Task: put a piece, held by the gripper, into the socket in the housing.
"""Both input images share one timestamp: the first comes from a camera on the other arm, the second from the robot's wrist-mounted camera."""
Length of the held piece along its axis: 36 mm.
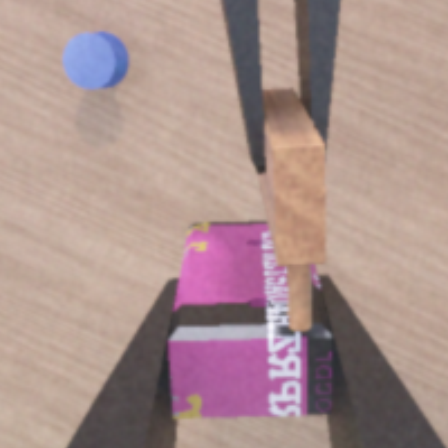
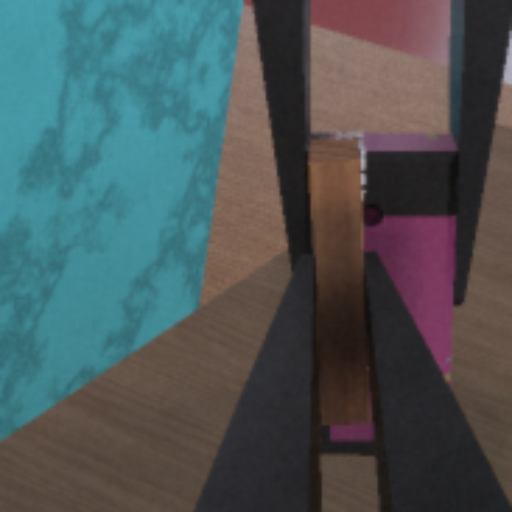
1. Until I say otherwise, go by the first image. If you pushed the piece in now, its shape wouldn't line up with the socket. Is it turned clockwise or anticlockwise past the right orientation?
It's turned anticlockwise past it.

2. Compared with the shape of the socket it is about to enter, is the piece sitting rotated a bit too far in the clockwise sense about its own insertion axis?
No

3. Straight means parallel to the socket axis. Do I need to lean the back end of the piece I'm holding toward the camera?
No.

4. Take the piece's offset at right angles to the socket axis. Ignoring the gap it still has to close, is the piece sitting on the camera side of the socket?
Yes

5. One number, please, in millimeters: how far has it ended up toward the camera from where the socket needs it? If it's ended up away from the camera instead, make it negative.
+12.9 mm

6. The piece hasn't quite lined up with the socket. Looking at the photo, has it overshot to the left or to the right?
It has overshot to the right.

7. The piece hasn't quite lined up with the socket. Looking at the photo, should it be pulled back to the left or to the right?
It should be pulled back to the left.
